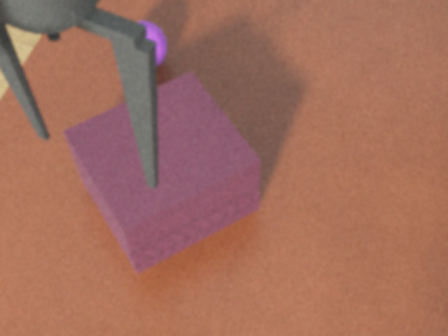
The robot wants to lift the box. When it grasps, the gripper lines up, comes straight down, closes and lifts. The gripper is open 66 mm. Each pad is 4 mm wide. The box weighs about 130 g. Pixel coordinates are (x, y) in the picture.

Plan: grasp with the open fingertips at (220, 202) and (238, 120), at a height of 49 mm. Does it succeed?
No
